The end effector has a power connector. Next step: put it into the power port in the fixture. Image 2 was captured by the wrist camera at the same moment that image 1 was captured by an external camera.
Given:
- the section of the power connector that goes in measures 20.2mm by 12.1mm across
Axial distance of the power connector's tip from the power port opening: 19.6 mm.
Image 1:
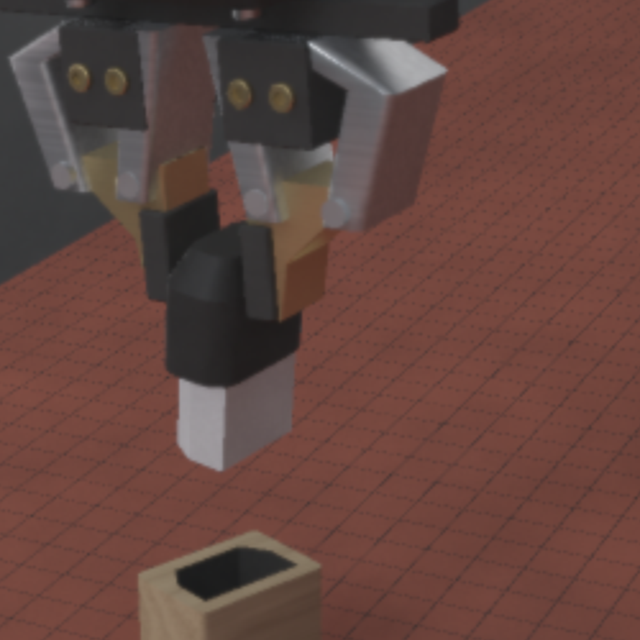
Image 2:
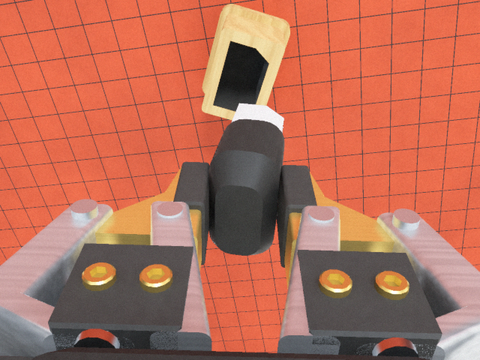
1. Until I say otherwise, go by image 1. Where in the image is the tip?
(229, 441)

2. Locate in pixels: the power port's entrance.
(229, 570)

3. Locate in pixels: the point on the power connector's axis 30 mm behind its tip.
(236, 285)

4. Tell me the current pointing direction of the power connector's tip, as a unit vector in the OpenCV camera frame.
[0.00, 0.90, 0.43]

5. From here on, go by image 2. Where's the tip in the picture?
(259, 139)

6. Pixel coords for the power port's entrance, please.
(241, 80)

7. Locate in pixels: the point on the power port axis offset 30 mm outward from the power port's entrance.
(234, 124)

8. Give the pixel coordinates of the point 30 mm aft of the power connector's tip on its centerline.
(244, 198)

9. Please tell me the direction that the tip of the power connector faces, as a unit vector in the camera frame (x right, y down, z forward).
[0.15, -0.50, 0.85]

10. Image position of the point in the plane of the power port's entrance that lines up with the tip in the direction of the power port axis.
(261, 109)

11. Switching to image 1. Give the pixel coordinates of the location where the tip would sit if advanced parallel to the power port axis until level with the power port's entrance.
(232, 541)

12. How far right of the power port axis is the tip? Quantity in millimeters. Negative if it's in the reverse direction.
0.6

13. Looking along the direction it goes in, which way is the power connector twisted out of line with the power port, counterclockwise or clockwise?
It's twisted 14° counterclockwise out of line.

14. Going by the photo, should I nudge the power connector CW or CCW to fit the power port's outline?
Nudge it 14° CW.

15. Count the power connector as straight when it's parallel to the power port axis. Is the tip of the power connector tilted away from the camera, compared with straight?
Yes

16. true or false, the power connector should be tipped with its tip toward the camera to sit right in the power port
true

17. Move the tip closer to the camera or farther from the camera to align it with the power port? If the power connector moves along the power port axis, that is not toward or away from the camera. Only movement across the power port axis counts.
closer

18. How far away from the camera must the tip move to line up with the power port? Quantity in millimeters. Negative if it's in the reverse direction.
-11.3

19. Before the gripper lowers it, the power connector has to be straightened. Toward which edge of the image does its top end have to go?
Left

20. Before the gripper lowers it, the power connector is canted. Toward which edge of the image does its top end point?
Right

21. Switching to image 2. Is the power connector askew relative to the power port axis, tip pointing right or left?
right

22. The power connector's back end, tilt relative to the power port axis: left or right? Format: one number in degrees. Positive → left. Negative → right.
5
